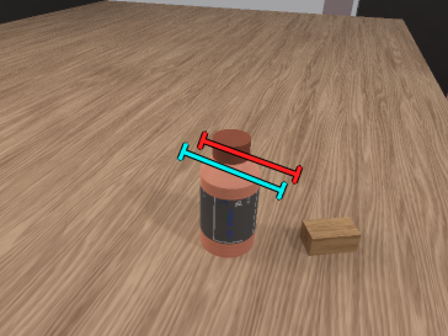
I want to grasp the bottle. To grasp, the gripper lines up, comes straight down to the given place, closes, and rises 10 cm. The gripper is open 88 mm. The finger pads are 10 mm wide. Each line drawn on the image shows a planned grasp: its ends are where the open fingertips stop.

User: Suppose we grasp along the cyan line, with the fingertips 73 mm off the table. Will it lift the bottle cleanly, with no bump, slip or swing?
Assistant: Yes
